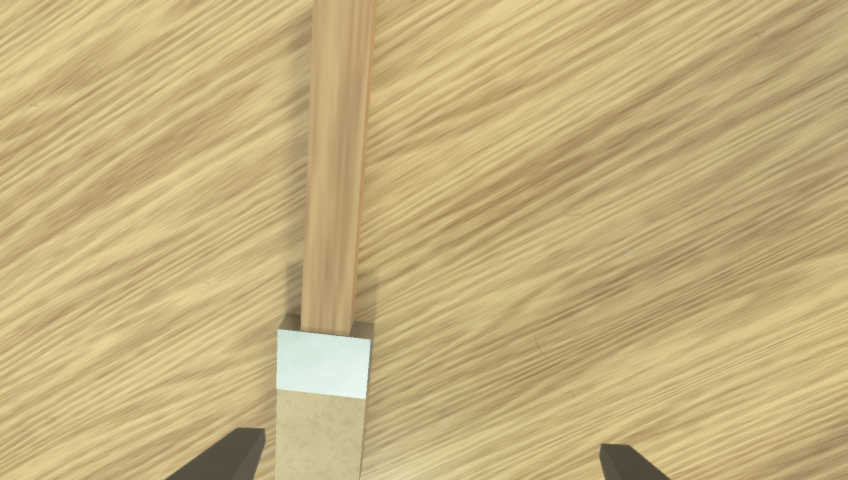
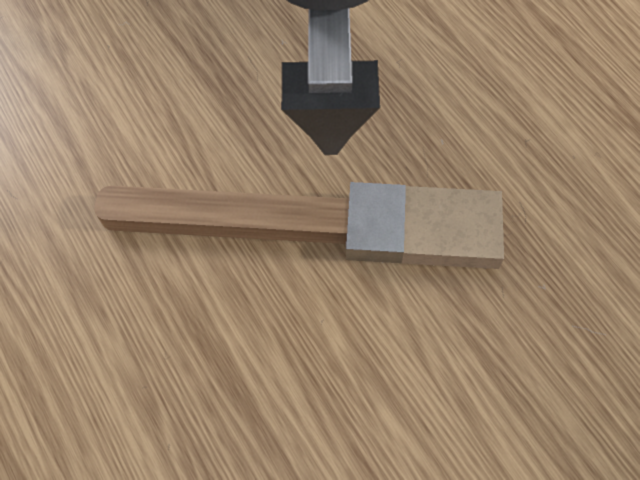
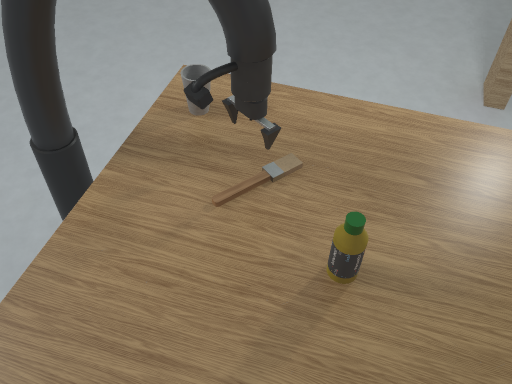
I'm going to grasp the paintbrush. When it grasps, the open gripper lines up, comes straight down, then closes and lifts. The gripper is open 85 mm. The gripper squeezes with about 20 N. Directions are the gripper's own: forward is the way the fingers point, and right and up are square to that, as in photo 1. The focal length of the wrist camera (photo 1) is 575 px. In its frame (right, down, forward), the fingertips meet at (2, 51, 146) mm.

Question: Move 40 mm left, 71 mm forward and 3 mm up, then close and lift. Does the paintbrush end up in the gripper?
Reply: Yes.

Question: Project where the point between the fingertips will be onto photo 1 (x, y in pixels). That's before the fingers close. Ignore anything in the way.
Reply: (328, 302)

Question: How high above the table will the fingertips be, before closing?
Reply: 8 mm

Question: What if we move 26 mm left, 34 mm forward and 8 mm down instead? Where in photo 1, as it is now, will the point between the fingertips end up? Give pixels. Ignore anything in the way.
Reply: (352, 386)

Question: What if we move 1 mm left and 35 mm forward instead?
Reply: (430, 366)

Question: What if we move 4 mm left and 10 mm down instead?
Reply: (415, 474)
